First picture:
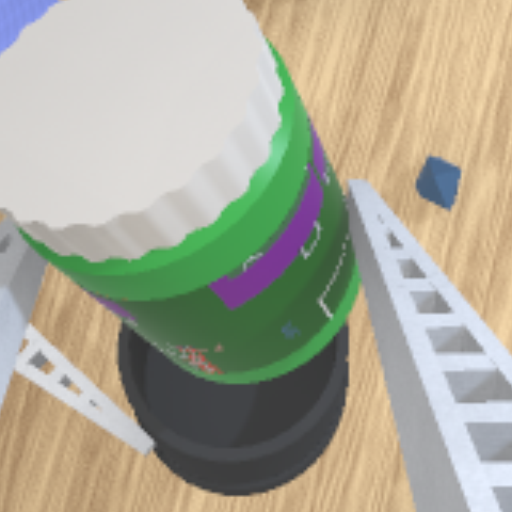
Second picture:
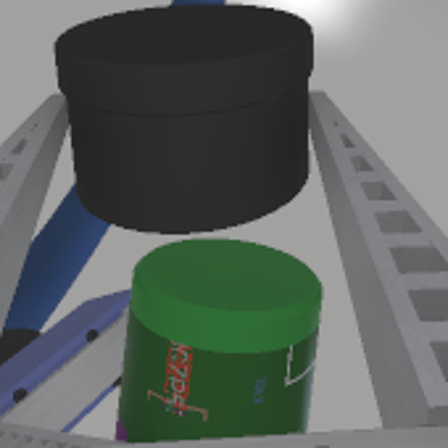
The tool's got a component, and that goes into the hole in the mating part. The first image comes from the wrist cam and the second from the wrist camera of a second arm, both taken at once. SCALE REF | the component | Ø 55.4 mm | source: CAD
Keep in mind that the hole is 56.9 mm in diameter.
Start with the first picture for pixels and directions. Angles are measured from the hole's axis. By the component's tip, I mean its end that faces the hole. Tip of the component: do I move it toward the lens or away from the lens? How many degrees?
Away from the lens, 3°
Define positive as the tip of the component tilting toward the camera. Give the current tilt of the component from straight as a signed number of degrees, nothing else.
3
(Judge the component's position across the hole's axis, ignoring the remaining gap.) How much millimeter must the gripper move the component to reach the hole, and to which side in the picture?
7 mm to the left
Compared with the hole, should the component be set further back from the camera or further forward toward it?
Further forward
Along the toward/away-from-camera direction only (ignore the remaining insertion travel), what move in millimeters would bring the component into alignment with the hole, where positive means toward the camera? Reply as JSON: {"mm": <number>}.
{"mm": 4}
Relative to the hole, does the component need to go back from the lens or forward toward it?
Forward toward the lens, 4 mm.
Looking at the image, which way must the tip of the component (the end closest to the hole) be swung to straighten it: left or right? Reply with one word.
left
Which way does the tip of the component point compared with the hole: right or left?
Right
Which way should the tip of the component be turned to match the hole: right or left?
Left
